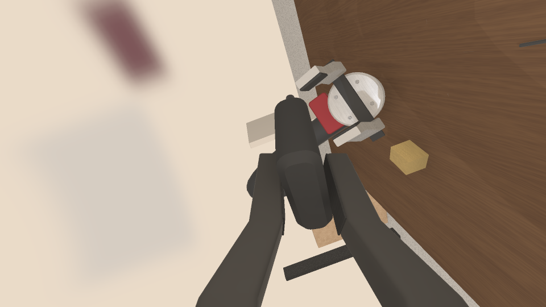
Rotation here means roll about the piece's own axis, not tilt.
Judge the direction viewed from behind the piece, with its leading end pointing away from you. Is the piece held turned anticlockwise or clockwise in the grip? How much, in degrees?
16 deg anticlockwise
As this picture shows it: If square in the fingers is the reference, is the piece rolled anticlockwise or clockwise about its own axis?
anticlockwise
